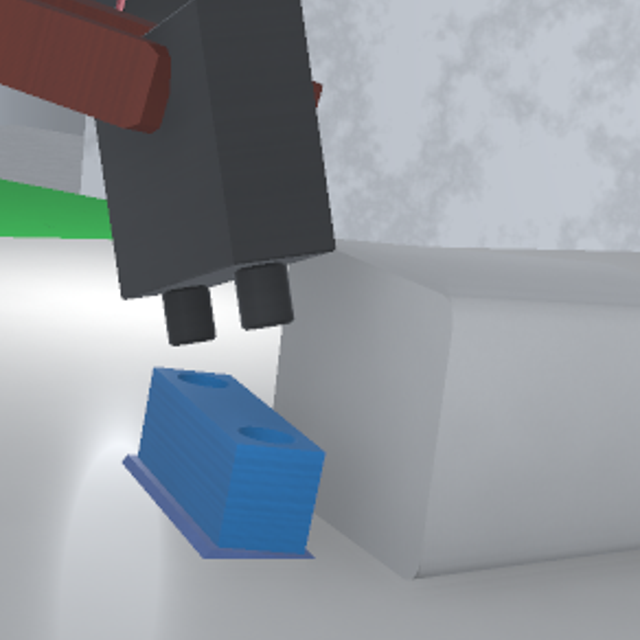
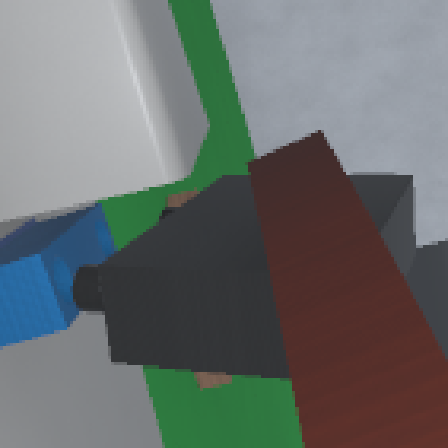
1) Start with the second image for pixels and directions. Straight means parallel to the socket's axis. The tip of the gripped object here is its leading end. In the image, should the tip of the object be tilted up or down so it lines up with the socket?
down
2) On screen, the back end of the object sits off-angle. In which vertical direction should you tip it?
Up
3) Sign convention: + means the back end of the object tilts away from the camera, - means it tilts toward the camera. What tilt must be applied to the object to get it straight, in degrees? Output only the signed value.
+15
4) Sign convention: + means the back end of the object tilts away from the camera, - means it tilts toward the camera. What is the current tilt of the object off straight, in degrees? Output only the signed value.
-15
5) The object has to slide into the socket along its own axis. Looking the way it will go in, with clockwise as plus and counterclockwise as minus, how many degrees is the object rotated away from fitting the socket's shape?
-3°
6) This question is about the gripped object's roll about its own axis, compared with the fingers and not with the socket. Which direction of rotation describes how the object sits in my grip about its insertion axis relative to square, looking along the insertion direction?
Clockwise
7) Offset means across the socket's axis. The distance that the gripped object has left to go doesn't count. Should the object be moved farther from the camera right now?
Yes
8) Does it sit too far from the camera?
No.
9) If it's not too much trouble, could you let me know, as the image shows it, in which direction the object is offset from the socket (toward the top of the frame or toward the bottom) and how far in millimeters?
Toward the bottom of the frame, 1.8 mm
